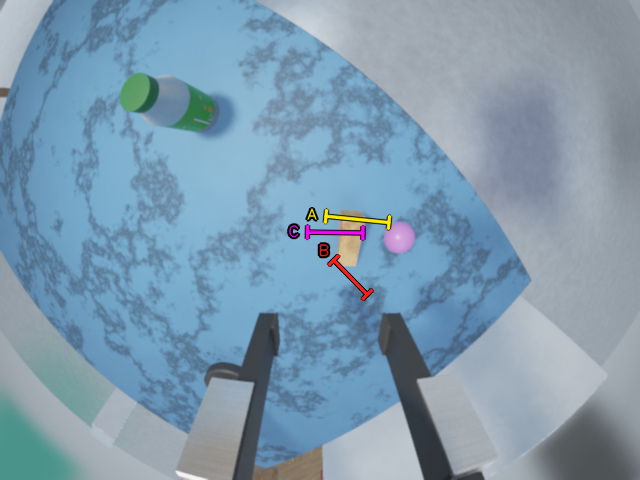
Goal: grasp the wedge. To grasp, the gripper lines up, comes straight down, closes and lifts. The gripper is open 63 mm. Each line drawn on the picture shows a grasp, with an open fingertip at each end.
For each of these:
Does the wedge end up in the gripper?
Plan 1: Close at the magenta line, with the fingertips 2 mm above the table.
Yes
